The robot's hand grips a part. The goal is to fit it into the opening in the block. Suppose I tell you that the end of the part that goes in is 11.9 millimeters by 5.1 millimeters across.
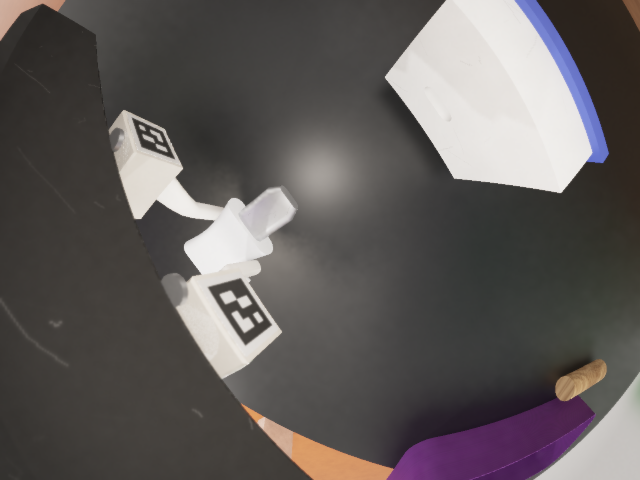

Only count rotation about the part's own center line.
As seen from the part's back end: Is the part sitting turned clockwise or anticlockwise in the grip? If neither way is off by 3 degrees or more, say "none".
Clockwise
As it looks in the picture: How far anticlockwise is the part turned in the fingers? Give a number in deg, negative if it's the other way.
+16.8
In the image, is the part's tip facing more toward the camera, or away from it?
Toward
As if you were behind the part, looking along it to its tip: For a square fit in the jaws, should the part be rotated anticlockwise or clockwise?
Anticlockwise
